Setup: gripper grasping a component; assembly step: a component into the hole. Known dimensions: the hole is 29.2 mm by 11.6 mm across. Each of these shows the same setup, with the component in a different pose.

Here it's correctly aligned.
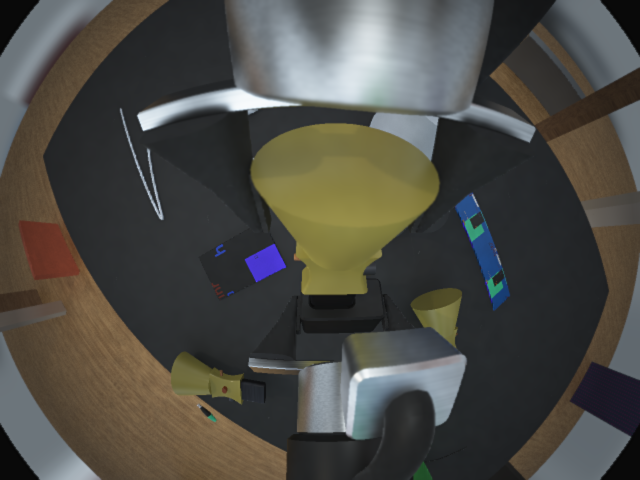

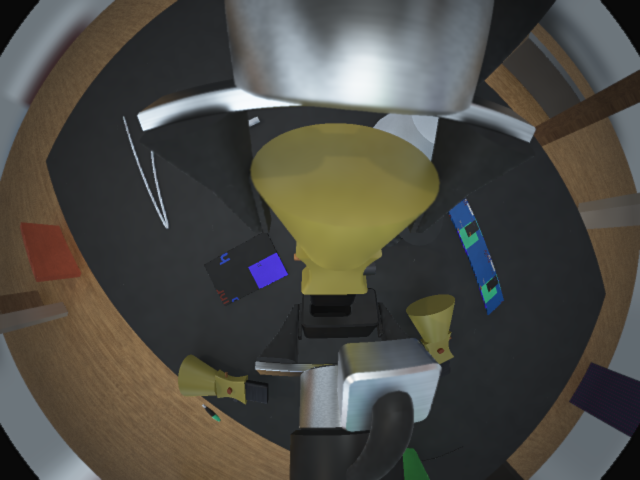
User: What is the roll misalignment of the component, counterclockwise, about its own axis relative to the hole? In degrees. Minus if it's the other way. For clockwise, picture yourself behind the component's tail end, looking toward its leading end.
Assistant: 0
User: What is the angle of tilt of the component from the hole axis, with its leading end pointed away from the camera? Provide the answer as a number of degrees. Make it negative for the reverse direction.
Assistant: 0
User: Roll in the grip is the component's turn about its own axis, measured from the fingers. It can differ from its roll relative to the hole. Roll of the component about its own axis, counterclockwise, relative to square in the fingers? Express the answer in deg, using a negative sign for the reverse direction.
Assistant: 0
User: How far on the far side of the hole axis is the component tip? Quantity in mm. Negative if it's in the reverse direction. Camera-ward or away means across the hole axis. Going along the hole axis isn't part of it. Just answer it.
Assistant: 0
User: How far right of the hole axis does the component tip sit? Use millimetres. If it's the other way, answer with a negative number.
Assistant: 0

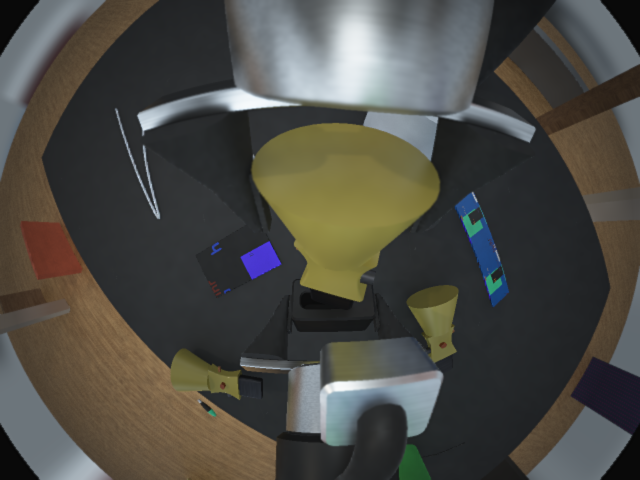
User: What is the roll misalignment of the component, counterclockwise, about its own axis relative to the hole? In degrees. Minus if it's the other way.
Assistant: -18
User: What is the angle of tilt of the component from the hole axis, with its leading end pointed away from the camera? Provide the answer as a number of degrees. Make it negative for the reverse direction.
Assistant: -2
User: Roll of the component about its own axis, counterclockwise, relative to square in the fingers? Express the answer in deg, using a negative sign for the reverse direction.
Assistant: -18
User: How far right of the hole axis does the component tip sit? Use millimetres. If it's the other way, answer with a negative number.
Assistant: 6

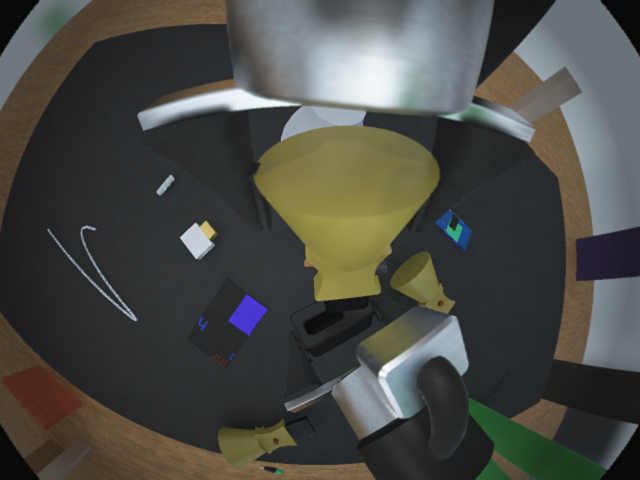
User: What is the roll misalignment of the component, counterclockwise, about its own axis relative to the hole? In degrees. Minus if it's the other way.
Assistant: -24
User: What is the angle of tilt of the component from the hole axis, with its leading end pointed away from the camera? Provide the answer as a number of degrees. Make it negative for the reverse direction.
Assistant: -1
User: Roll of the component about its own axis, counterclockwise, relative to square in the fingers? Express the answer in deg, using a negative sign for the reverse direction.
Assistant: 4
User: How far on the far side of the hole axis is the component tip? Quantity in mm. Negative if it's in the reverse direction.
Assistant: 1
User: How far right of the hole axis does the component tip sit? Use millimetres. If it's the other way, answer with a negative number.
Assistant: 17

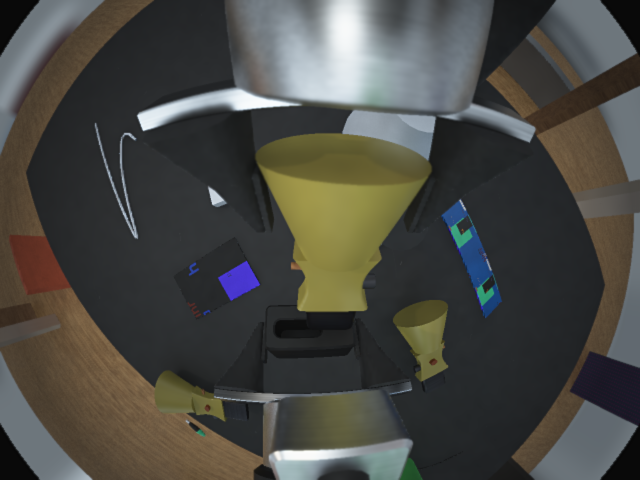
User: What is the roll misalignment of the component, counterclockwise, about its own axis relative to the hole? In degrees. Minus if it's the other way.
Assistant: -3
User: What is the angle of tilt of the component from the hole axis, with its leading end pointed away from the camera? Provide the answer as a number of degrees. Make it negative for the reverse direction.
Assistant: -13
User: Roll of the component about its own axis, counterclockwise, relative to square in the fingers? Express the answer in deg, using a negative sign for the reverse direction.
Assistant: 0
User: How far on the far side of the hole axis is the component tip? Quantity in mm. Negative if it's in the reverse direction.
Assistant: 1
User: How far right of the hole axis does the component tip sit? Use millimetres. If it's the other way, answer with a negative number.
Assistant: 20
